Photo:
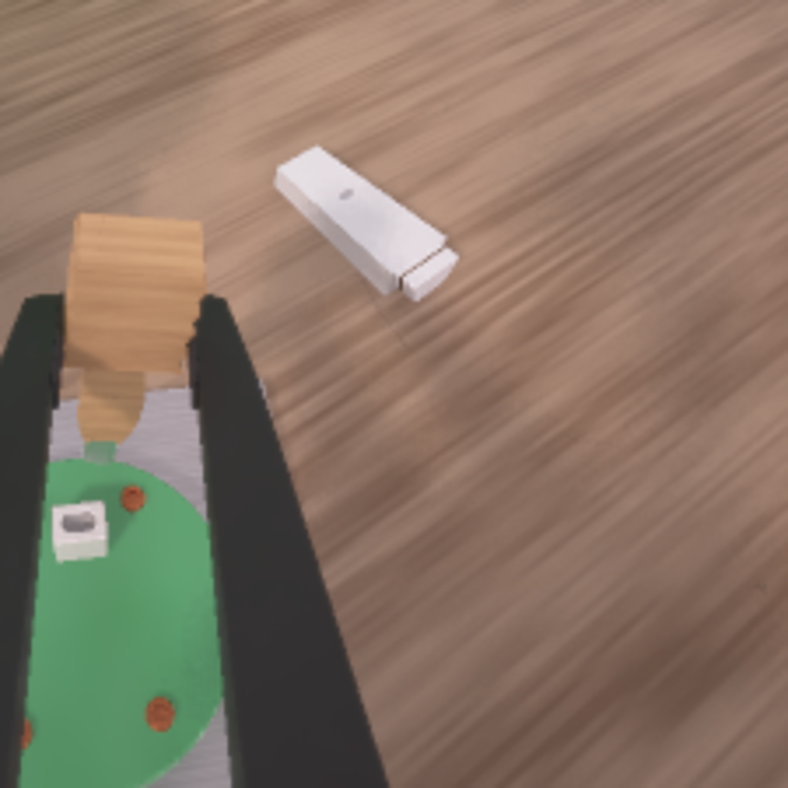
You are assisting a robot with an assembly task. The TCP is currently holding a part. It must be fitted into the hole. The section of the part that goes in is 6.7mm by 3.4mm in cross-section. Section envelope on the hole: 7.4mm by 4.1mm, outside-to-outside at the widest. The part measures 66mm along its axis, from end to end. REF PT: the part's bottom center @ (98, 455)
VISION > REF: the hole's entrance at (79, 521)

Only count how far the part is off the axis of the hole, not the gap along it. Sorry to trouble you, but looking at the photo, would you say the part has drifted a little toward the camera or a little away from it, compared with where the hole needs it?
away
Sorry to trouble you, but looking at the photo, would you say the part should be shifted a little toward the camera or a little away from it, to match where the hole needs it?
toward
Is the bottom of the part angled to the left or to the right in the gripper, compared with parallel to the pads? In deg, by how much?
Left, 6.5°
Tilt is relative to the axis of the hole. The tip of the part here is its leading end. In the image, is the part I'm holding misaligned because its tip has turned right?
No
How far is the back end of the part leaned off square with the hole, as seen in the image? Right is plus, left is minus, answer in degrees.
6.6°
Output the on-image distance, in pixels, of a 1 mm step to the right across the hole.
4.7
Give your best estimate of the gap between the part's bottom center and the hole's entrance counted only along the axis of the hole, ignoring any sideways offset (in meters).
0.021 m
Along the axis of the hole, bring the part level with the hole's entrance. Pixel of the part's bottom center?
(101, 500)
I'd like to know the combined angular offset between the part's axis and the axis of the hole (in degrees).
6.6°
